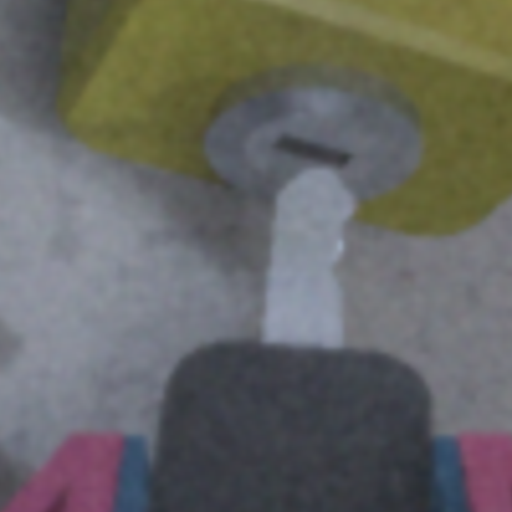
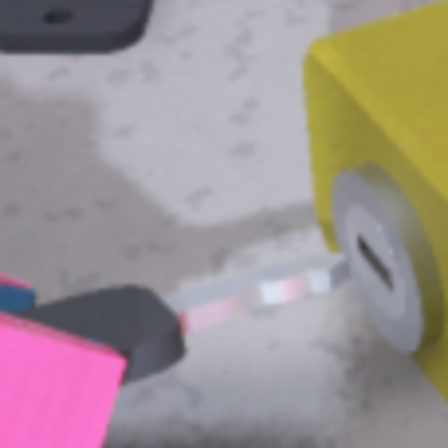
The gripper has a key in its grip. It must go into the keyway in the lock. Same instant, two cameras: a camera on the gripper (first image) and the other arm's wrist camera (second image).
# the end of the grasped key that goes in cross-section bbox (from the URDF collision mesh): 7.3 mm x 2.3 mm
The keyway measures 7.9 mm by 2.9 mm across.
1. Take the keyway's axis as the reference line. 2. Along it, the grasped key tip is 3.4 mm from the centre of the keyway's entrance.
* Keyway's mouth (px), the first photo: (313, 151)
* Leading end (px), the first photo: (319, 176)
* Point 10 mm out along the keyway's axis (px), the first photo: (310, 242)
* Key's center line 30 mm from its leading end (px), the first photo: (292, 467)
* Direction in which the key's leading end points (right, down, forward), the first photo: [0.08, -0.86, 0.49]
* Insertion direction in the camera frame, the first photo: [0.03, -0.90, 0.44]
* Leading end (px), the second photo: (345, 265)
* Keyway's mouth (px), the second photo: (375, 262)
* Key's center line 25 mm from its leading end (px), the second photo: (108, 334)
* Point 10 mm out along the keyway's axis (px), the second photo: (289, 294)
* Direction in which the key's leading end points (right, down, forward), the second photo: [0.87, -0.25, 0.43]
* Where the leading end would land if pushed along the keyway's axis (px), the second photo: (375, 254)
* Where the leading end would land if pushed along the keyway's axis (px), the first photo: (319, 145)

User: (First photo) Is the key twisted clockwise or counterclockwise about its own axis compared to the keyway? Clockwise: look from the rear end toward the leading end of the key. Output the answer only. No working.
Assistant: Counterclockwise

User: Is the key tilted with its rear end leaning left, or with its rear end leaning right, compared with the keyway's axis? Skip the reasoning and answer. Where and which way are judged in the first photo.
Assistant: Left

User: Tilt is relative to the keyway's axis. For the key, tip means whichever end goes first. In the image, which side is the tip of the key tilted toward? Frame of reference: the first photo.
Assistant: Right

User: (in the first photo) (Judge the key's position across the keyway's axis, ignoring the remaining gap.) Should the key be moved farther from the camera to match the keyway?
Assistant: Yes

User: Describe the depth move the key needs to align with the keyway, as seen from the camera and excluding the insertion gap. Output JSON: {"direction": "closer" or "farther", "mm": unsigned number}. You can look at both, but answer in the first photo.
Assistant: {"direction": "farther", "mm": 1.1}

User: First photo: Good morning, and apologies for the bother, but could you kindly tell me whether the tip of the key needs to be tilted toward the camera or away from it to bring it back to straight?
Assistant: Toward

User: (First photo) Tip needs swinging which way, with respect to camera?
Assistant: Toward the camera.

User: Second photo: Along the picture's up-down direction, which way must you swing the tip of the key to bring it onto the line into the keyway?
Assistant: Upward

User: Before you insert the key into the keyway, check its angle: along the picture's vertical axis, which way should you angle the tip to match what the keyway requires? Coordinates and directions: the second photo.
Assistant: Up
